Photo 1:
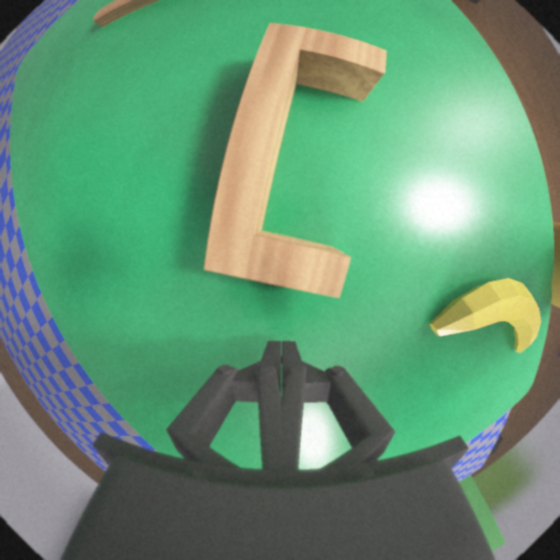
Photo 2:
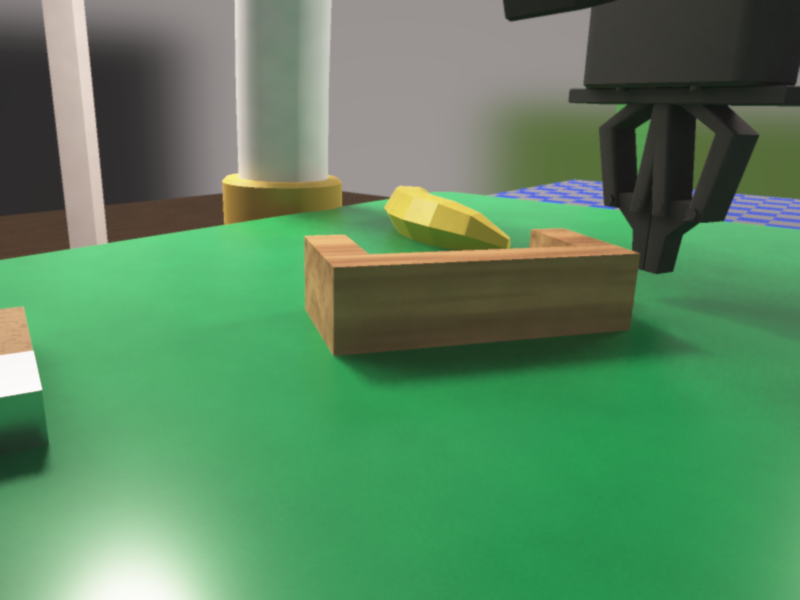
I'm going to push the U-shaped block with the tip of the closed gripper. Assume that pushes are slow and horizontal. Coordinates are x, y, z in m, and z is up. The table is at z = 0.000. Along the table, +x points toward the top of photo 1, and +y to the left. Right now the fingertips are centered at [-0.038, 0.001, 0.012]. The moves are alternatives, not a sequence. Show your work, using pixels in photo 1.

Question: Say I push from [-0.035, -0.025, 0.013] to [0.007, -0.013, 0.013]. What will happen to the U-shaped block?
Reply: Center of mass: [283, 140]
Path: [337, 345] to [315, 255]
Looking along the push, its line passes 0.001 m left of the center of mass.
That leaves almost no lever to turn it.
Answer: It slides along with almost no turn.

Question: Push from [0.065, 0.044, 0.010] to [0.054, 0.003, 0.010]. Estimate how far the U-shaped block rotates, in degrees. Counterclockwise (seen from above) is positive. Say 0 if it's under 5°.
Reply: Center of mass: [283, 140]
Path: [184, 128] to [277, 141]
The line of the push goes through the center of mass.
That leaves almost no lever to turn it.
Answer: 0

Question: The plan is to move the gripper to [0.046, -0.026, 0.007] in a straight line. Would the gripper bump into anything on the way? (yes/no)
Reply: Path of the gripper's tip: [281, 350] to [346, 163]
Height above the table: 0.012 m to 0.007 m
After 0.027 m, a finger hits the U-shaped block at [339, 296].
Answer: yes

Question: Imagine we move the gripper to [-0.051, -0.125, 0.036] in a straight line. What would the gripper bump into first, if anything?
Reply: Path of the gripper's tip: [281, 350] to [496, 369]
Height above the table: 0.012 m to 0.036 m
Nothing is in the way.
Answer: Nothing
